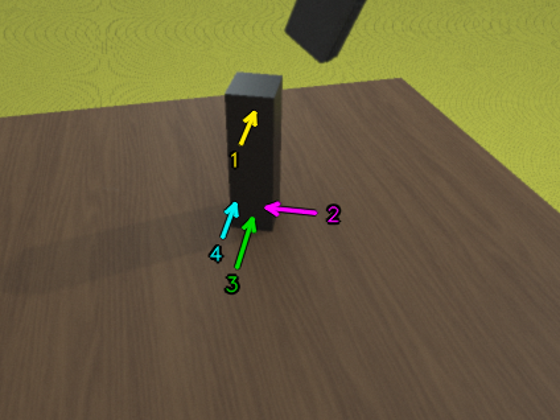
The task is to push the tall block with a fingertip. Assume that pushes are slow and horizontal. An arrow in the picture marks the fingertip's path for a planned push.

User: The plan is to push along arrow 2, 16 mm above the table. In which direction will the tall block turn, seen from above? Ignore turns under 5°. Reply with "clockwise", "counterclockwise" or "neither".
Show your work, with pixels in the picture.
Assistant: The push goes from (315, 212) to (267, 207).
In the picture, it goes mostly left.
The center of mass is at (255, 155). Projected to the push's height, it's at (255, 193).
The push's line passes below the center of mass.
Pushing left, below the center of mass, turns it clockwise.
Answer: clockwise
